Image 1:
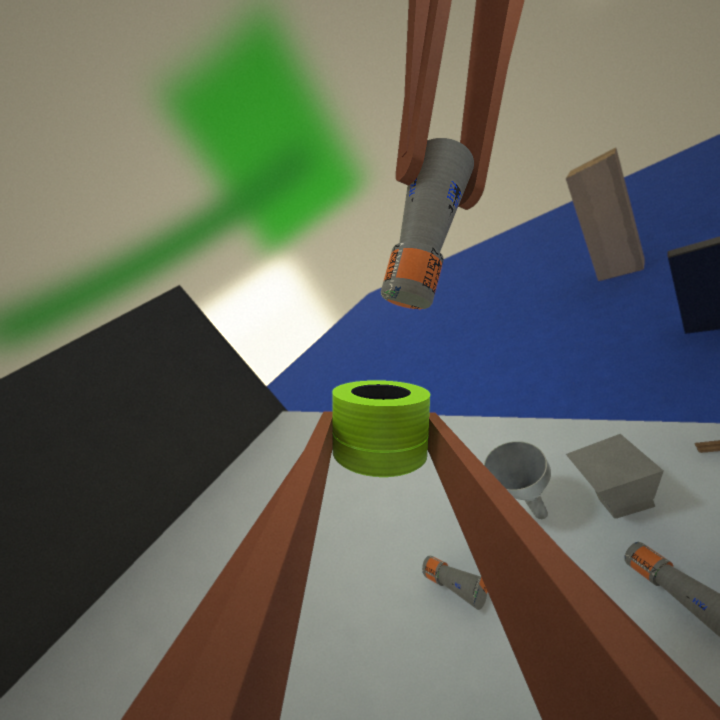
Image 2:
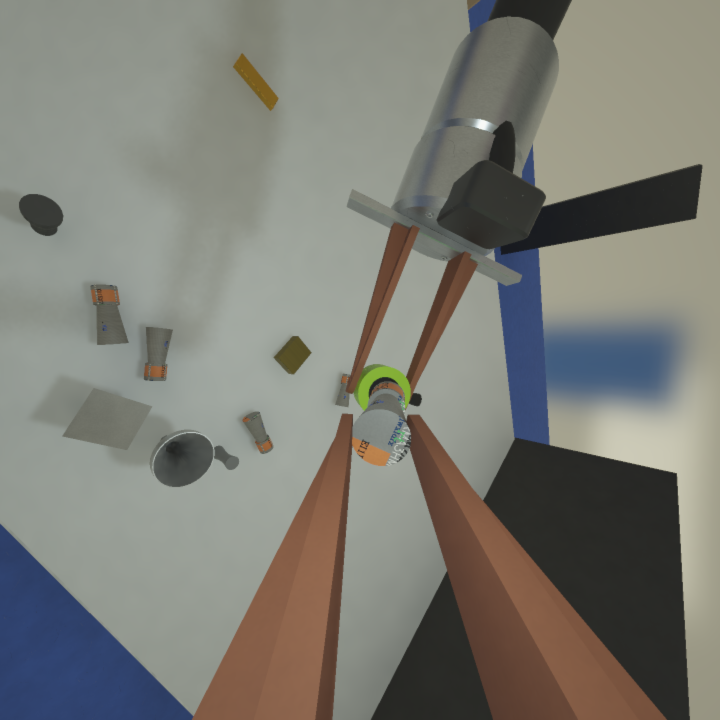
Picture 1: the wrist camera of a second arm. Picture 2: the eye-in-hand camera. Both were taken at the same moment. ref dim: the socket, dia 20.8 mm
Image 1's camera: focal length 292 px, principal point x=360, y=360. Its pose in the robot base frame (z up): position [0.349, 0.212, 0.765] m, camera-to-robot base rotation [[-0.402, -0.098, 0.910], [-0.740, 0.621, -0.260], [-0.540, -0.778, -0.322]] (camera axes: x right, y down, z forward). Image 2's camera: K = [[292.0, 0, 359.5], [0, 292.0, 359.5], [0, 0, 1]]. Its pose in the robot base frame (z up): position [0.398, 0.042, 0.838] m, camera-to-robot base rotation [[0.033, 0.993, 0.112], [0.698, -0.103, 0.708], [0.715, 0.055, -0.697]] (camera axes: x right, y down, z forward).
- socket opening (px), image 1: x=380, y=391
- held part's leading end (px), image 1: x=405, y=300
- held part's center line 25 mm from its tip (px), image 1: x=423, y=232
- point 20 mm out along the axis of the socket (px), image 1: x=381, y=336
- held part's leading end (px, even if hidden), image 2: x=388, y=397
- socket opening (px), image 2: x=384, y=393
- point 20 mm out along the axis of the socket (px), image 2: x=393, y=399
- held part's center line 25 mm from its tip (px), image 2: x=385, y=413
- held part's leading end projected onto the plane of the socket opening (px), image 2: x=374, y=388
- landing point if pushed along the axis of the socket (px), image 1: x=402, y=392

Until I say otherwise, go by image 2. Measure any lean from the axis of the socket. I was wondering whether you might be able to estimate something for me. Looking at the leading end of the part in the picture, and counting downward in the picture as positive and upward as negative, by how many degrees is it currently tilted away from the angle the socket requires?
-6°

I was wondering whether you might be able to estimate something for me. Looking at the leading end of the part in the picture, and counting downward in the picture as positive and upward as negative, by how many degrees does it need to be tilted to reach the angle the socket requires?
+6°

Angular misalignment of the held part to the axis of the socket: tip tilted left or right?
right

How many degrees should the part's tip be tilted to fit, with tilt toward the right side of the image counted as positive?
-18°

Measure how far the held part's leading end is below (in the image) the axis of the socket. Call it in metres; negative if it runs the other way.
-0.0038

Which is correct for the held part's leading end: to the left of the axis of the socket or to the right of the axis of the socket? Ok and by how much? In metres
left, 0.0069 m

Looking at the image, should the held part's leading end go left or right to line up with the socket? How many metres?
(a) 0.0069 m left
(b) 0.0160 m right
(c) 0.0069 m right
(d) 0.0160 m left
c
